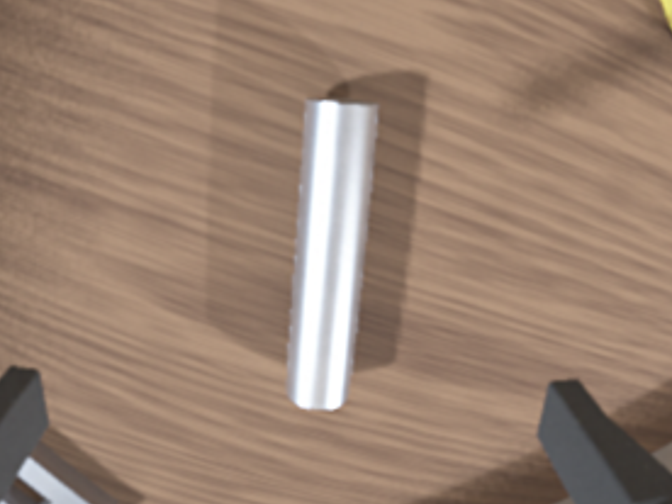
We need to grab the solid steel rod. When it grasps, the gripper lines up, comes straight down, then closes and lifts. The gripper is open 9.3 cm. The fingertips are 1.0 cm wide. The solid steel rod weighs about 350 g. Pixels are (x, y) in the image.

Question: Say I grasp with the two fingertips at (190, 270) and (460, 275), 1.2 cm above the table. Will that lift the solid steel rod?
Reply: Yes
